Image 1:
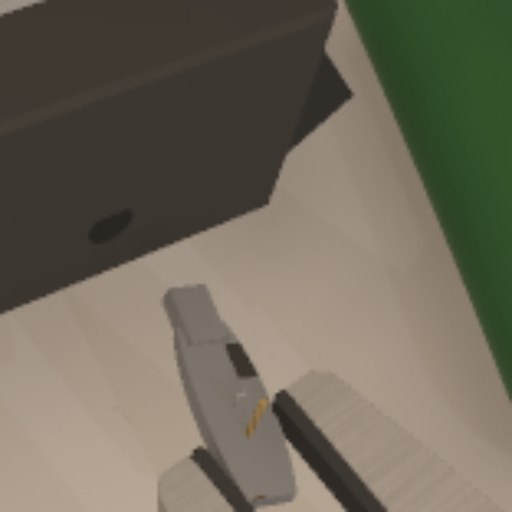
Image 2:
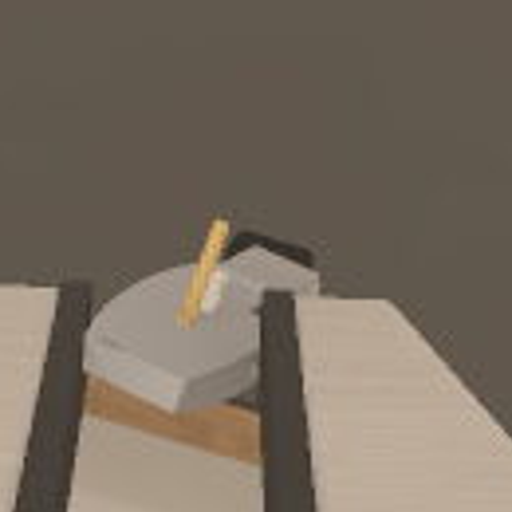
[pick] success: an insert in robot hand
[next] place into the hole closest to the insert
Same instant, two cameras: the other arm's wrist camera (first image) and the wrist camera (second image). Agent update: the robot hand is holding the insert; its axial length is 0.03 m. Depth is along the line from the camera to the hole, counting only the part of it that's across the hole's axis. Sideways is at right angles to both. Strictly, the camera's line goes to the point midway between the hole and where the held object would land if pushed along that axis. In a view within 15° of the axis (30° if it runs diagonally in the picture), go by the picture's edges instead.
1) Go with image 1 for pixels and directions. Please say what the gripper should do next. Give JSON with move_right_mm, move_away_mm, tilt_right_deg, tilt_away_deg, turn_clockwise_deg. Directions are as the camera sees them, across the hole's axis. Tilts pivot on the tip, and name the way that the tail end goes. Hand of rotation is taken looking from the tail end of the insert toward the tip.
{"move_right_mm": -2.0, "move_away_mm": 2.7, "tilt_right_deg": 12, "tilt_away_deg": 10, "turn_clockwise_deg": -3}
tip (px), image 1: (184, 294)
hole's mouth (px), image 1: (110, 225)
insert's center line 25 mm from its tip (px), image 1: (255, 465)
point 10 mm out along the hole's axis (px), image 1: (154, 282)
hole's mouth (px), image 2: (268, 265)
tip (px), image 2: (279, 281)
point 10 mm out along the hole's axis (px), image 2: (263, 306)
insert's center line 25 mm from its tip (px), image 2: (157, 356)
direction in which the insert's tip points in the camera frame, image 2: [0.25, 0.04, 0.97]
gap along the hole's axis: 15.0 mm
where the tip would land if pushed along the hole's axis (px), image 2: (285, 223)
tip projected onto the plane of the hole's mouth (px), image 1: (117, 207)
